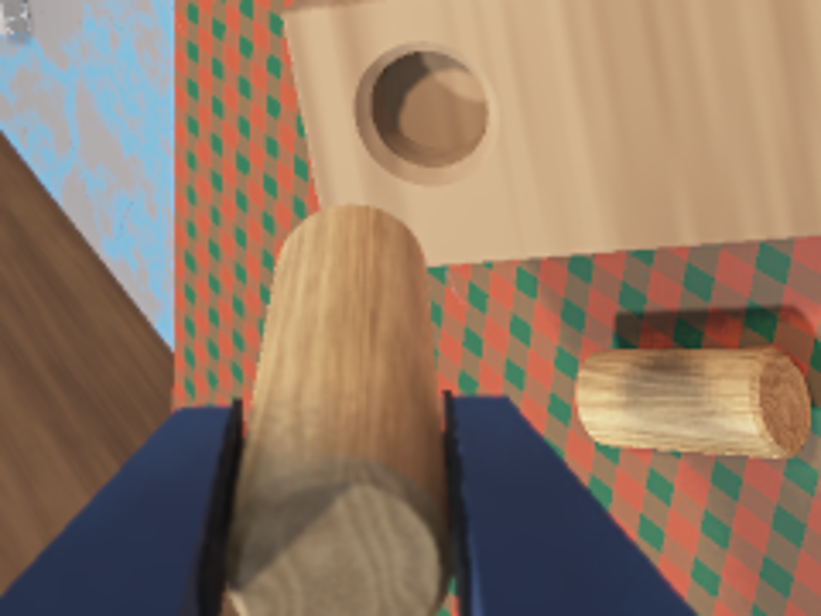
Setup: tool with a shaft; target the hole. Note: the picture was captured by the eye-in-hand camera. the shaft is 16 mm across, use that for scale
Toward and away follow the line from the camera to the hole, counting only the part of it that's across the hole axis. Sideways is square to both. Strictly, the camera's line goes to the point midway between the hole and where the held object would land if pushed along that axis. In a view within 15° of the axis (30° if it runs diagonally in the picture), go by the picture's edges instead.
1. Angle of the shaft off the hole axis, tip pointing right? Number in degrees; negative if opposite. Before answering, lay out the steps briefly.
Tip at [351, 271]
30 mm back along its center line: [343, 469]
If it were straight, that would be at [253, 460]
The difference has a component of 84.4 px right
At about 12.97 px/mm, that's 84.4 / 12.97 = 6.5 mm
Its back end leans asin(6.5 / 30) = 13° that way, so its tip points left
Answer: -13
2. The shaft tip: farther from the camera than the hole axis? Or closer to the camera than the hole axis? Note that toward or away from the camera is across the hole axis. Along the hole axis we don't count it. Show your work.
Tip at [351, 271], hole at [426, 114]
Gap along the axis ≈ 30.5 mm
Pushed straight in, it lands at [410, 158]
Its miss has a component of 45.7 px farther from the camera
Scale that way ≈ 7.02 px/mm
Offset = 45.7 / 7.02 = 6.5 mm
Answer: Farther
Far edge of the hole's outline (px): [399, 164]
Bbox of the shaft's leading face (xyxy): [287, 209, 416, 332]
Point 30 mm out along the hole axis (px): [372, 215]
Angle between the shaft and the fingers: 0°
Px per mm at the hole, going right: 7.6
